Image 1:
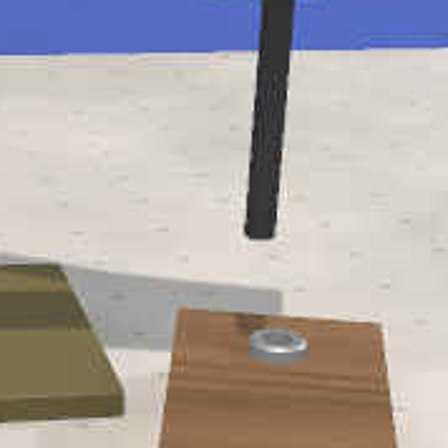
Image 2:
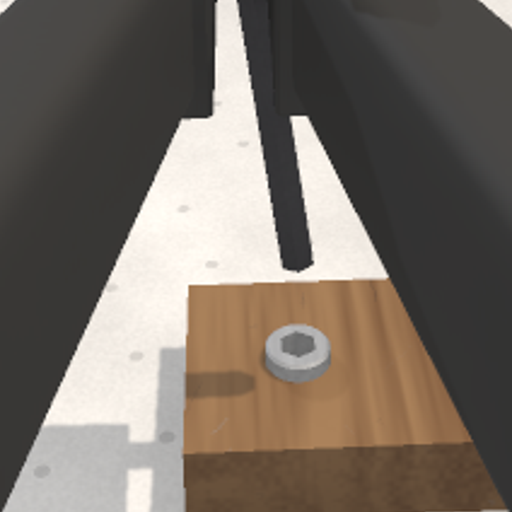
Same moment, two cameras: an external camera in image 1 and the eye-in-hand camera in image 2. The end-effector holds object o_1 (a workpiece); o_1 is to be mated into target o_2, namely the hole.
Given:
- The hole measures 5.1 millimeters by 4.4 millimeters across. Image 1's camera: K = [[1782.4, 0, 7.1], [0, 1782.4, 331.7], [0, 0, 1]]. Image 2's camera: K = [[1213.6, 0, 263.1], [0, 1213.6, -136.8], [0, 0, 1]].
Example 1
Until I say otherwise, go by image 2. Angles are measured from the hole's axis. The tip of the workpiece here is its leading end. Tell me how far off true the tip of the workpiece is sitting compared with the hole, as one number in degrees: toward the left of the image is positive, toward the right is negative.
-7.6°

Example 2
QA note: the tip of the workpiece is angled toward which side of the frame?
Right

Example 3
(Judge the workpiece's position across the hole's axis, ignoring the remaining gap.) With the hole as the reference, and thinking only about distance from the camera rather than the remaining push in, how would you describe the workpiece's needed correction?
Further from the camera

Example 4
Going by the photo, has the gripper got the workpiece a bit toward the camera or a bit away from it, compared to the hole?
A bit toward the camera, 4.1 mm.

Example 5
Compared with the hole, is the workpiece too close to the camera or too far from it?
Too close
